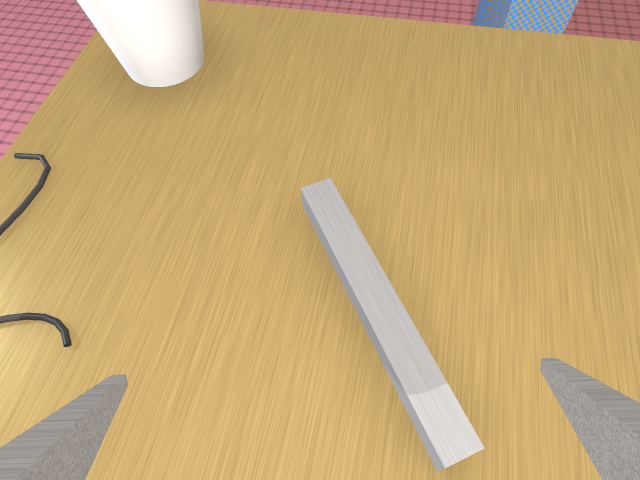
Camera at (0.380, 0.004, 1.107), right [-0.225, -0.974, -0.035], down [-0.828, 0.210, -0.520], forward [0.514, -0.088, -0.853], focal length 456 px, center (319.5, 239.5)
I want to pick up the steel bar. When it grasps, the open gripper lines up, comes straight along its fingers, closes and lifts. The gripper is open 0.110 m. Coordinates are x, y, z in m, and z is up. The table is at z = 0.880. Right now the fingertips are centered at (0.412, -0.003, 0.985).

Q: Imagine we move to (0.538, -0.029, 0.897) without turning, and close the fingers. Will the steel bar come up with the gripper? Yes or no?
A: No

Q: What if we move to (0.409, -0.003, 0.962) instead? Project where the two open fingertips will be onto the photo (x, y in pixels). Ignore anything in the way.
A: (157, 410) and (516, 397)

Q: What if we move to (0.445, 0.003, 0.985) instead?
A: (108, 276) and (472, 260)

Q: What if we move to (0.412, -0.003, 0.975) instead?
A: (140, 388) and (527, 373)
